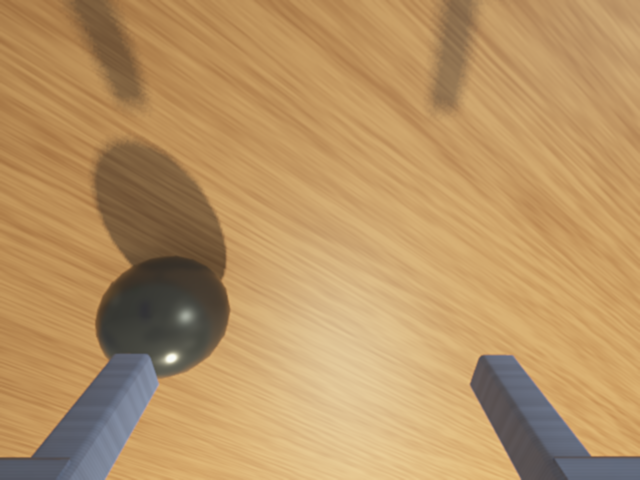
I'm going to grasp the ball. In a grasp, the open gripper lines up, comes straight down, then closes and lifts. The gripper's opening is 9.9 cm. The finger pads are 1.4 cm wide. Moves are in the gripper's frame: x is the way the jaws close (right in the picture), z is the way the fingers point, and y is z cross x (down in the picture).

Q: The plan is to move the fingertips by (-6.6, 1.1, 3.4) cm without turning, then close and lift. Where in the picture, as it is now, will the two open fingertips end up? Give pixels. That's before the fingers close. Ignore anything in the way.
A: (48, 319) and (278, 320)

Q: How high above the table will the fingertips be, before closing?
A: 3.1 cm

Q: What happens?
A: It's held firmly, and lifts cleanly.

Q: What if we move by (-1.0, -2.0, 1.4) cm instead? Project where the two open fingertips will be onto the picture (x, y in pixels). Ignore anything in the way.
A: (131, 289) and (437, 290)

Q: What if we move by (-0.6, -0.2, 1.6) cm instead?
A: (160, 328) and (435, 329)

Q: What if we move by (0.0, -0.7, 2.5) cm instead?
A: (183, 302) and (443, 303)

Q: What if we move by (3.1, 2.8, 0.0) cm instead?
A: (263, 426) and (540, 426)

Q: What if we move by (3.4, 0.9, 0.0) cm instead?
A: (268, 389) and (568, 389)

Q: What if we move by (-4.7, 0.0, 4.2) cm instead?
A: (97, 288) and (321, 290)

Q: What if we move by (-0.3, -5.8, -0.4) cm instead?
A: (68, 190) and (530, 195)

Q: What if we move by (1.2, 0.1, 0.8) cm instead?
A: (203, 351) and (495, 351)
